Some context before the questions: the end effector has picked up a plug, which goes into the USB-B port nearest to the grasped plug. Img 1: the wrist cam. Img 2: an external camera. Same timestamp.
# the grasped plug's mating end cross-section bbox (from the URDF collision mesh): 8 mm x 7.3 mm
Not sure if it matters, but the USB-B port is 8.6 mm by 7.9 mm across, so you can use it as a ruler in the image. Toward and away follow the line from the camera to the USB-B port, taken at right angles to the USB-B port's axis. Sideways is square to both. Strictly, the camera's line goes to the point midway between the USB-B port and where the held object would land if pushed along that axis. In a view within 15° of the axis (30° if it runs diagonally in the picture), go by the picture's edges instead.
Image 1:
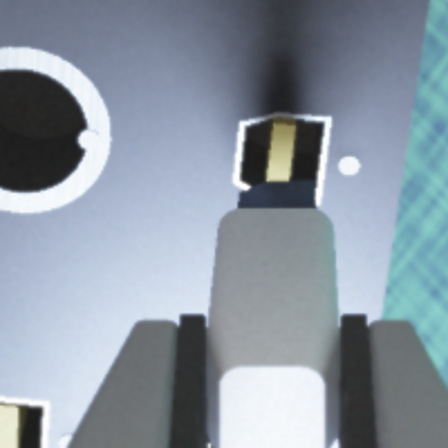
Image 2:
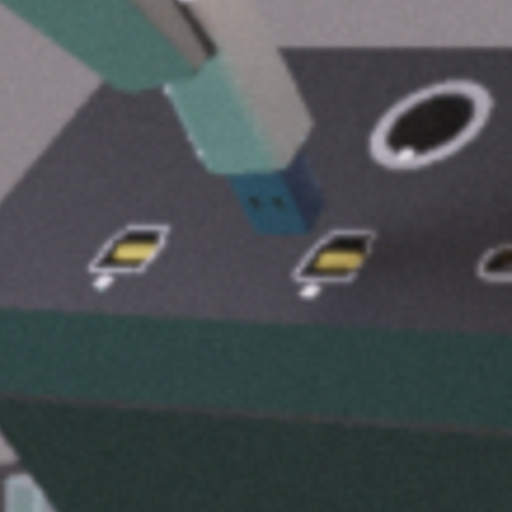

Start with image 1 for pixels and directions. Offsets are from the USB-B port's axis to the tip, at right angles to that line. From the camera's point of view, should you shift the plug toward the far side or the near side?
The near side
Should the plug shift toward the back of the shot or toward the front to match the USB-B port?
Toward the front
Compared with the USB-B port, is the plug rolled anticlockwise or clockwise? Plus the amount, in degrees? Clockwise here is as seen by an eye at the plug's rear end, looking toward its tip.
6° anticlockwise
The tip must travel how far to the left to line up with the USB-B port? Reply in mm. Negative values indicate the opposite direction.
-0.4
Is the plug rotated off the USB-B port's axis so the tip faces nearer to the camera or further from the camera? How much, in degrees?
3° further
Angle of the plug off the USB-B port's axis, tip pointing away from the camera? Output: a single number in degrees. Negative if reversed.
3
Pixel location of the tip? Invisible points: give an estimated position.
(277, 218)
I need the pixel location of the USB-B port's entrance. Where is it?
(281, 157)
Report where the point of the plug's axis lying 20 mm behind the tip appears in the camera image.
(274, 308)
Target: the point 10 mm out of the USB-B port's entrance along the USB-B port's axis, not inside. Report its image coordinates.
(281, 200)
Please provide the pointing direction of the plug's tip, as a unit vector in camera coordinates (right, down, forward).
[0.01, -0.35, 0.94]
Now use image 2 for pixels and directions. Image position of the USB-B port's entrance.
(337, 255)
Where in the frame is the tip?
(295, 216)
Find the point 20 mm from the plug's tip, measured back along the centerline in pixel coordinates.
(237, 100)
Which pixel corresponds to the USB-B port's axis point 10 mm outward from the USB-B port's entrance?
(305, 200)
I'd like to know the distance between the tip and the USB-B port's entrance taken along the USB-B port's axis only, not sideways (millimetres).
7.1
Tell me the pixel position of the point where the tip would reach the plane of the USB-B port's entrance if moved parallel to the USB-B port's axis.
(318, 254)
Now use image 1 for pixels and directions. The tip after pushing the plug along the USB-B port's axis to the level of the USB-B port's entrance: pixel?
(277, 187)
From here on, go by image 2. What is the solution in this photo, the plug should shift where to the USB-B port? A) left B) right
B
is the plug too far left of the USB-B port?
yes
